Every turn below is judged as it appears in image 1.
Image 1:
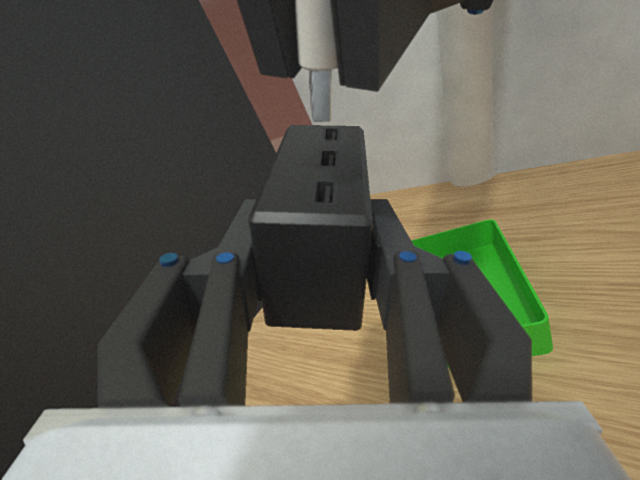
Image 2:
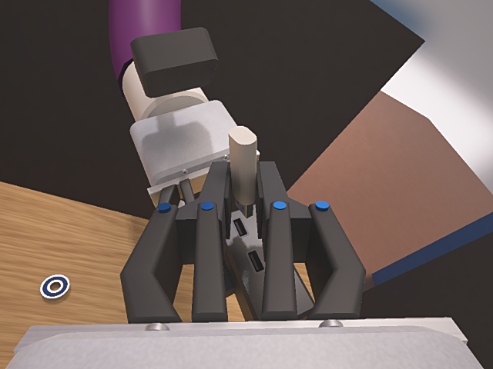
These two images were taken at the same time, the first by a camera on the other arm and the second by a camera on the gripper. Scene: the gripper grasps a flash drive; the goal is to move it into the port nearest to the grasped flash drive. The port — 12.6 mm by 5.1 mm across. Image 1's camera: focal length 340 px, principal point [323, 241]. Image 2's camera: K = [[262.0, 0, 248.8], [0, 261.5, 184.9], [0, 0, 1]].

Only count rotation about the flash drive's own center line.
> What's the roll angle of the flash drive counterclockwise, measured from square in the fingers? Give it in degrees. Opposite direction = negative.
+32

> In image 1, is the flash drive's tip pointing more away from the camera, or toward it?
away
